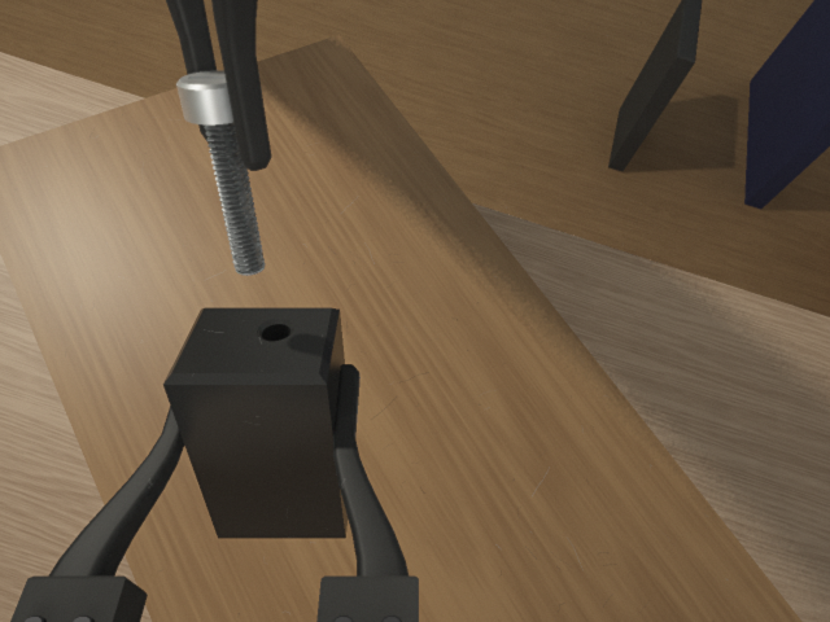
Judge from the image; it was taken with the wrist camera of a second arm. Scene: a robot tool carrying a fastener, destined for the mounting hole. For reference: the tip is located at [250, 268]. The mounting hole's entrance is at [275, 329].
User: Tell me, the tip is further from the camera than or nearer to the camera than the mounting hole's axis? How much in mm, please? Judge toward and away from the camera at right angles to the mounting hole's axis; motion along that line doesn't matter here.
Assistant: 0 mm
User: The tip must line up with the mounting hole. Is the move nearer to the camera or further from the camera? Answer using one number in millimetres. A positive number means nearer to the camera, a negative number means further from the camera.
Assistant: 0
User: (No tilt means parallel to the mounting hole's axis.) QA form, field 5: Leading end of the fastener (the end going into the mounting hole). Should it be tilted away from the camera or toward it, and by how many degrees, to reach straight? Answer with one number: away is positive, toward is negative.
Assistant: 2°
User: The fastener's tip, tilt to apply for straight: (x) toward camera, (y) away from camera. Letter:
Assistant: y
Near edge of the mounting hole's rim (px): [277, 338]
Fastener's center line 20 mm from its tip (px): [231, 171]
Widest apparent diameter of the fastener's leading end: 30 px
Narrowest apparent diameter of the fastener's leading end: 14 px
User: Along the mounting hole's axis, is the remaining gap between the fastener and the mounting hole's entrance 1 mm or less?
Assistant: No
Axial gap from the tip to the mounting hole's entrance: 16 mm
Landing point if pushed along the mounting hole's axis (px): [263, 332]
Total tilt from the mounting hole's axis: 2°
